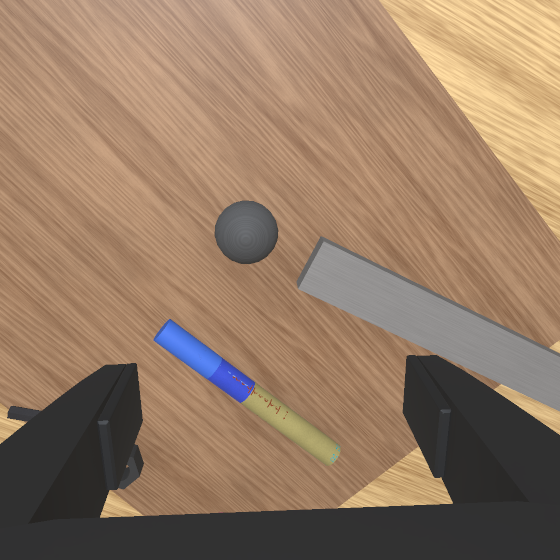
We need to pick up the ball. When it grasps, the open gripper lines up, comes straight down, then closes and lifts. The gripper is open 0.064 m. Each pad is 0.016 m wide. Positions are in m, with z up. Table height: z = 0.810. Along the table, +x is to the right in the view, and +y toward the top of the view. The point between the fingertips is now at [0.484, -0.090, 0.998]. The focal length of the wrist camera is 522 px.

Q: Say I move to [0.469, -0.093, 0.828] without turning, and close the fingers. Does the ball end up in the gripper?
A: Yes
